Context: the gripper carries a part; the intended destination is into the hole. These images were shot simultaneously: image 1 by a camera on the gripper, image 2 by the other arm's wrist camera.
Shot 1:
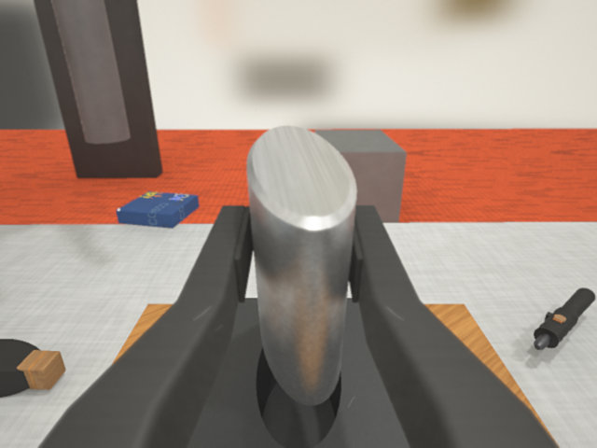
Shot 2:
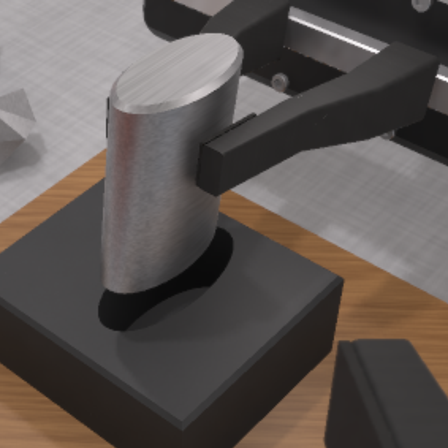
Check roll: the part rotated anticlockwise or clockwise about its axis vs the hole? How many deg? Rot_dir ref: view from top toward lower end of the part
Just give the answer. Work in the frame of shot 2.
8.9 degrees anticlockwise
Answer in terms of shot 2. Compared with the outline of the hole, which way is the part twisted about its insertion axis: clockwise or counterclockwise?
It's twisted counterclockwise.
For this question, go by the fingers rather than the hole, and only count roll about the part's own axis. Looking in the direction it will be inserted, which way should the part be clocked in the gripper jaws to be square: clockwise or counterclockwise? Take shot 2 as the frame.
Clockwise
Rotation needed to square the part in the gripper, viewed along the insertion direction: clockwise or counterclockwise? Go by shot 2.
Clockwise
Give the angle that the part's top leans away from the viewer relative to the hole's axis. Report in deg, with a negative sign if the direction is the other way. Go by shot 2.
7.0
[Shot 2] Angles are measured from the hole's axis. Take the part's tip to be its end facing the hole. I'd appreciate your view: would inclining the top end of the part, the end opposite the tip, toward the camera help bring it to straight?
Yes
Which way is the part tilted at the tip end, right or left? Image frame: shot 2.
Left
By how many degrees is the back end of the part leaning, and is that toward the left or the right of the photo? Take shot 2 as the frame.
6.5°, toward the right.
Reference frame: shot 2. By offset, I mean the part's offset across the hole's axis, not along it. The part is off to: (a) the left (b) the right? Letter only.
a
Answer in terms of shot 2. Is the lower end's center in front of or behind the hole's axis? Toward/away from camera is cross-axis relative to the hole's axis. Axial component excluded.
In front
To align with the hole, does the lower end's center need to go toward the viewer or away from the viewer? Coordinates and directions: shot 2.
Away
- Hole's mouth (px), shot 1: (298, 369)
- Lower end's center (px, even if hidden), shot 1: (298, 330)
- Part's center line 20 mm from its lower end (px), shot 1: (298, 268)
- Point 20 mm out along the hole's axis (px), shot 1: (298, 304)
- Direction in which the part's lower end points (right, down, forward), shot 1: [0.00, 0.83, 0.55]
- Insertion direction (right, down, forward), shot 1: [0.00, 0.91, 0.40]
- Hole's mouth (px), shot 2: (167, 276)
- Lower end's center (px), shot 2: (159, 250)
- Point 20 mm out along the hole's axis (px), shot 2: (166, 213)
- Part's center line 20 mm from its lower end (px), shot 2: (167, 177)
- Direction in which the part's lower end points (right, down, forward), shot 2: [-0.05, 0.72, 0.70]
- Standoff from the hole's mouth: 10.4 mm
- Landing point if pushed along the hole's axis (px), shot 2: (160, 281)
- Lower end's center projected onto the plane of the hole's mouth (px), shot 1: (298, 361)
